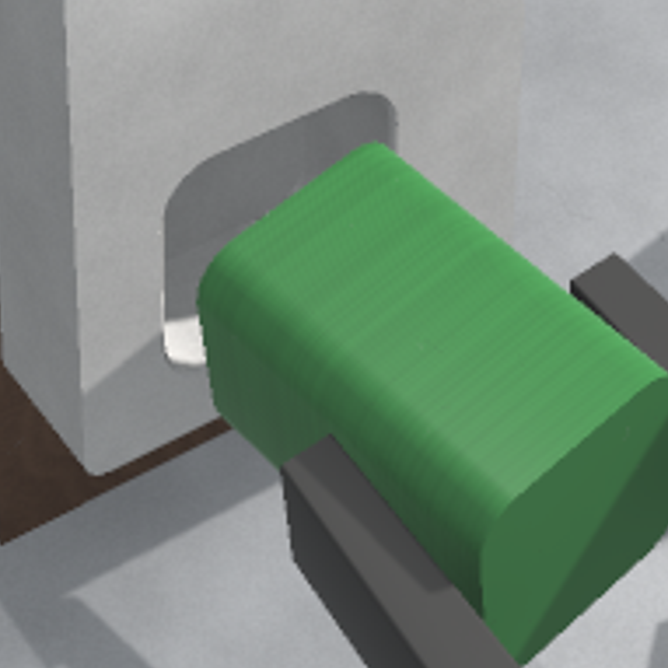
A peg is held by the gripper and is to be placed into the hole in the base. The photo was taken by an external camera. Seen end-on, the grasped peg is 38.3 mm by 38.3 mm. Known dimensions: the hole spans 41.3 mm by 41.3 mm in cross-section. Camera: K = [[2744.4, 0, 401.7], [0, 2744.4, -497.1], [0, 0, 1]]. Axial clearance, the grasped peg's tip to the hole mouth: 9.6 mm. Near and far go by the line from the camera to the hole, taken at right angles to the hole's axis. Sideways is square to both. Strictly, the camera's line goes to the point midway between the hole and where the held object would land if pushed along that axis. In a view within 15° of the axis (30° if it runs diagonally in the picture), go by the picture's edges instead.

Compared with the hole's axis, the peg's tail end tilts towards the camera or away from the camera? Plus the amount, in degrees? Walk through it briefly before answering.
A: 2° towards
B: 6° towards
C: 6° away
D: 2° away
If it were straight, the peg would be seen about 53° from end-on
It's seen about 59° from end-on
Its tail end leans 59 - 53 = 6° away from the camera, so its leading end points towards the camera
So: C

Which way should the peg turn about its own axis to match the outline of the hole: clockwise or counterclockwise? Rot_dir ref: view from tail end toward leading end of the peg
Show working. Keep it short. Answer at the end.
Across its leading end, its midline runs from [205, 355] to [397, 208]
Matched to the hole, that would run from [204, 341] to [397, 222]
So it's rolled about 9° counterclockwise
So: clockwise

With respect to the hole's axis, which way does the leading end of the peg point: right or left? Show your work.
Leading end at [303, 280]
50 mm back along its center line: [536, 484]
If it were straight, that would be at [504, 494]
The difference has a component of 29.9 px right
At about 7.4 px/mm, that's 29.9 / 7.4 = 4.0 mm
Its tail end leans asin(4.0 / 50) = 5° that way, so its leading end points left
So: left

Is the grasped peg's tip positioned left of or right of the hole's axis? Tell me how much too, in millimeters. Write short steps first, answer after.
Leading end at [303, 280], hole at [282, 234]
Gap along the axis ≈ 9.6 mm
Pushed straight in, it lands at [268, 243]
Its miss has a component of 15.5 px left
Scale that way ≈ 6.68 px/mm
Offset = 15.5 / 6.68 = 2.3 mm
So: left, 2.3 mm
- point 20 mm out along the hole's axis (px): [355, 312]
